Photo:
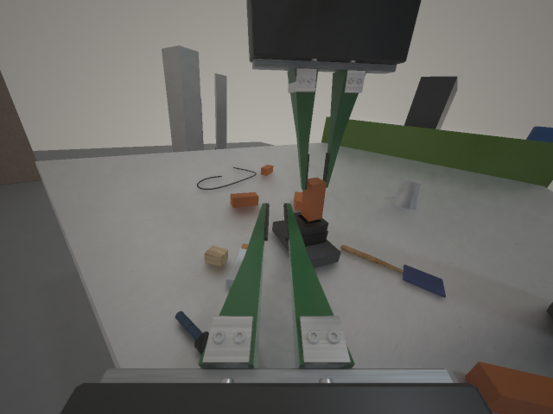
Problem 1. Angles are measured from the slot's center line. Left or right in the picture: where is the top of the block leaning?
Left

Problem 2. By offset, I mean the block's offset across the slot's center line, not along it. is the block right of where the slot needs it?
yes
